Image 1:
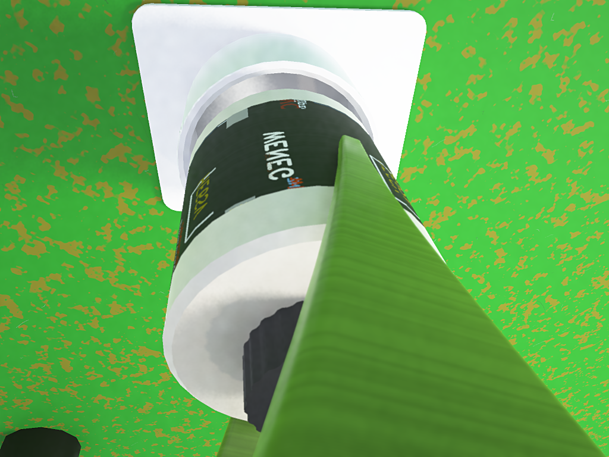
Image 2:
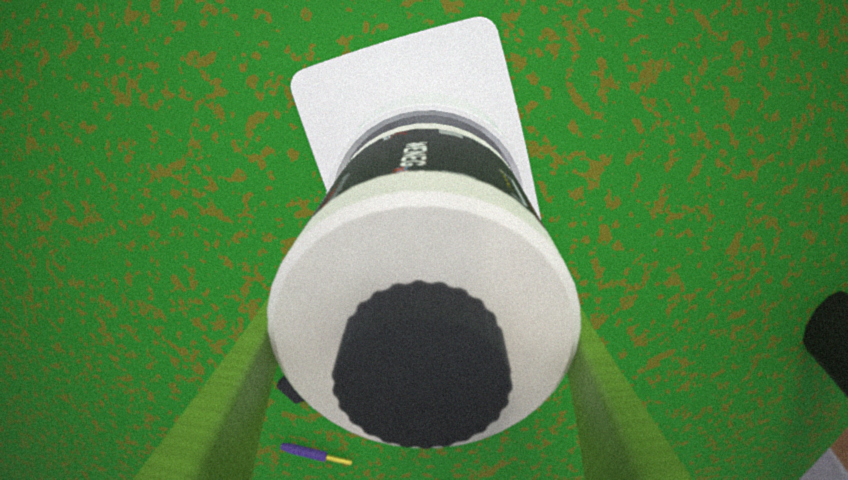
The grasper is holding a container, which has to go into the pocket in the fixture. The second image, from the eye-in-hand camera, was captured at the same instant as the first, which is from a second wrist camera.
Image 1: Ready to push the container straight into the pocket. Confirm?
Yes. It's lined up and straight, so push it straight in.
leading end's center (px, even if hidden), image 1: (284, 178)
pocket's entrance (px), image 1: (281, 165)
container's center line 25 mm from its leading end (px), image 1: (292, 220)
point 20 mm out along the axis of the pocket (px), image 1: (287, 194)
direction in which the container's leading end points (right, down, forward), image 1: [-0.14, -0.60, 0.79]
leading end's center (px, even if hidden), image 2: (427, 216)
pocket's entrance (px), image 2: (427, 207)
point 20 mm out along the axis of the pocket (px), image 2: (427, 228)
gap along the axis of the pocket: 9.7 mm
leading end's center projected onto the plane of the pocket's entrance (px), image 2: (427, 207)
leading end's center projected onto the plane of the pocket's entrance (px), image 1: (281, 165)
